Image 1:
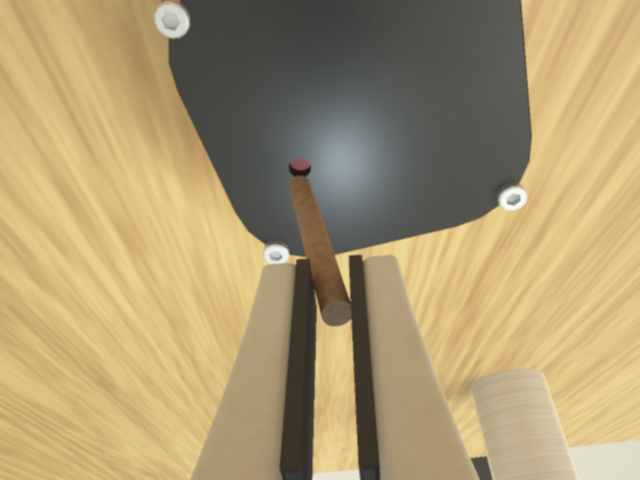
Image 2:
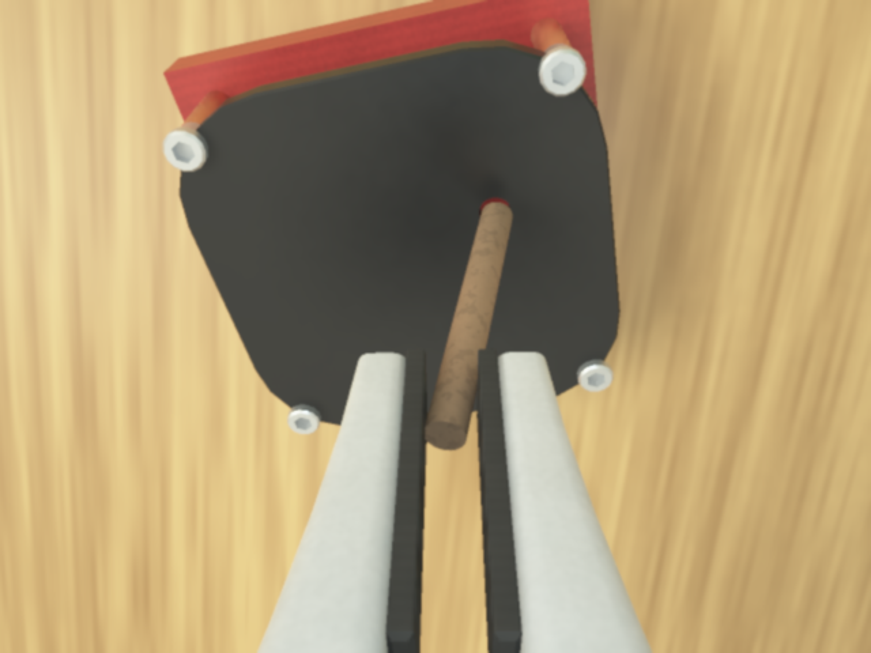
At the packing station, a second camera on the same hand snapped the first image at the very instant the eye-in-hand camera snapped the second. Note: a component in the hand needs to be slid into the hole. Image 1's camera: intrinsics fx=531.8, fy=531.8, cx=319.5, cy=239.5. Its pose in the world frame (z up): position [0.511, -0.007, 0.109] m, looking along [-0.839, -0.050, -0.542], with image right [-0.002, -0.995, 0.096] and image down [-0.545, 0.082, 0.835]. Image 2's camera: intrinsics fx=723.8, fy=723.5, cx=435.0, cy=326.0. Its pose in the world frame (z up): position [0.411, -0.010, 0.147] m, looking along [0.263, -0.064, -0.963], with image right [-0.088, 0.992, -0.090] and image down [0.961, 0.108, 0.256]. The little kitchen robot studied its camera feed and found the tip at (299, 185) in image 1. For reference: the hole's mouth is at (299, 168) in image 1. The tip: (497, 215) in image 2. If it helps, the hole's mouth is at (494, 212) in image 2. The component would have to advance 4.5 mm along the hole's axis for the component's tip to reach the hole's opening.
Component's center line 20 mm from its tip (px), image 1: (313, 232)
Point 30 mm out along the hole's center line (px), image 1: (292, 252)
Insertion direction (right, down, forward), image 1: [0.01, -0.59, 0.81]
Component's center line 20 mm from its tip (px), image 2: (477, 297)
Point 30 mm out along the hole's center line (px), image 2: (507, 325)
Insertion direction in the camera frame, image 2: [0.01, -0.59, 0.81]
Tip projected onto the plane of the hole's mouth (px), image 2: (495, 202)
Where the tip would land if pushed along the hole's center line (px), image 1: (300, 175)
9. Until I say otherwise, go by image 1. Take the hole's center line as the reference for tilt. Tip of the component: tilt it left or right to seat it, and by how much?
Right by 9°
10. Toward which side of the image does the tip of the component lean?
Left
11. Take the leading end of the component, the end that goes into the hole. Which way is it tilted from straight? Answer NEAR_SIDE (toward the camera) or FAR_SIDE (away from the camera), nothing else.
FAR_SIDE
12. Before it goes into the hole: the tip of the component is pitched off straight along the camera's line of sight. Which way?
Away from the lens
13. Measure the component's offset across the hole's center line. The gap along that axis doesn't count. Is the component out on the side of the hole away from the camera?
Yes
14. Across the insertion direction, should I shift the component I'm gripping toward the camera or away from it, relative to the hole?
I should shift it toward the camera.
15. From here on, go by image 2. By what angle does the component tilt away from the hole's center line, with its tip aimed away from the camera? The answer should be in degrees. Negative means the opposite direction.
-3
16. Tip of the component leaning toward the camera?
Yes
